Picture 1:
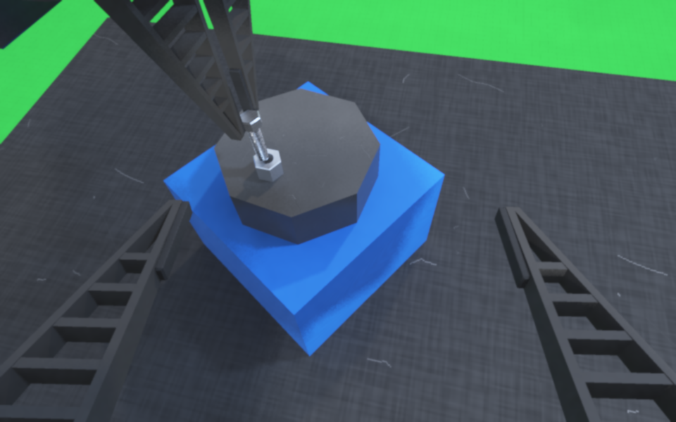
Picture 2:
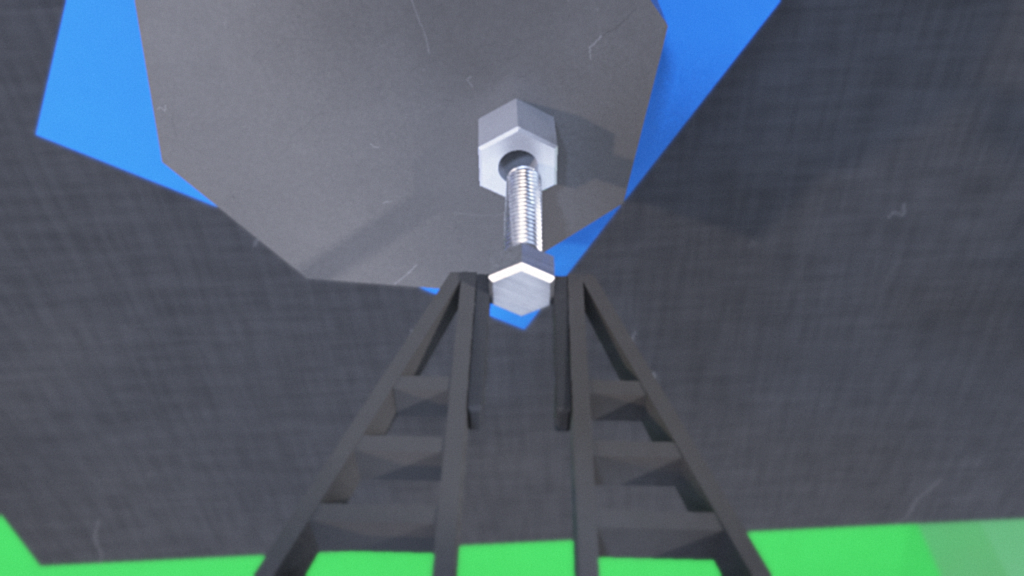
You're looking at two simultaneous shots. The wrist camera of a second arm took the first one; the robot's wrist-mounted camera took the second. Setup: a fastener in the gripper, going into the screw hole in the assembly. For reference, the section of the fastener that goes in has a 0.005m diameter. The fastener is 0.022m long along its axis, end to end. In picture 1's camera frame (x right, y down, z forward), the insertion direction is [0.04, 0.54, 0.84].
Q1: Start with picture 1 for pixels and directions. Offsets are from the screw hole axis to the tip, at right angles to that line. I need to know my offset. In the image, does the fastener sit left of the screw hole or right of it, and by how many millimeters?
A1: Left of it, 1.3 mm
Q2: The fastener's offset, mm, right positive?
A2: -1.3 mm
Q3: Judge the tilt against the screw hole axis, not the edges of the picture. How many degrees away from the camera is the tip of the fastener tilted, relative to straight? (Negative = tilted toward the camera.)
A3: -5°
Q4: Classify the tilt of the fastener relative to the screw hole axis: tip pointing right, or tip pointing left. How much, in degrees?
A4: right, 2 degrees
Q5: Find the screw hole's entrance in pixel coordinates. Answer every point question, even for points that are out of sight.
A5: x=266, y=158
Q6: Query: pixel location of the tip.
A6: x=263, y=157
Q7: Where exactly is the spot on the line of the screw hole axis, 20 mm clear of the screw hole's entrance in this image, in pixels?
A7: x=257, y=124
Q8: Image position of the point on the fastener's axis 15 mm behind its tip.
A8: x=253, y=130
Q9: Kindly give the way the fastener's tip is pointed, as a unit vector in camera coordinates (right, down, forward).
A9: [0.10, 0.59, 0.80]
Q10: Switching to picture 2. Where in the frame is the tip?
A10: x=523, y=179
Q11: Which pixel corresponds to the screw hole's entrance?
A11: x=518, y=167
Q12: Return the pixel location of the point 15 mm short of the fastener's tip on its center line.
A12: x=522, y=252
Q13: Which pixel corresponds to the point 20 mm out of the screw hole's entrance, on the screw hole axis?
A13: x=523, y=256
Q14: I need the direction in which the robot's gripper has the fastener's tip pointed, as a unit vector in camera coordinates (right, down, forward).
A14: [0.02, -0.70, 0.71]
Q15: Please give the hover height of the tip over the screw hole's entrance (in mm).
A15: 1.3 mm
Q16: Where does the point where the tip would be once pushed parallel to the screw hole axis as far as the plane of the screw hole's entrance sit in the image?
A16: x=523, y=174
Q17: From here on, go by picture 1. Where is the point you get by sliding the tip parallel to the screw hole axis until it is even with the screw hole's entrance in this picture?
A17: x=263, y=159
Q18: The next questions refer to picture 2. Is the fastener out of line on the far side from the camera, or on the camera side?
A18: On the far side from the camera, 1.1 mm.
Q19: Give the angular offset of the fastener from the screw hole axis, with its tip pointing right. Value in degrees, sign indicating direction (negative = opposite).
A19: 3
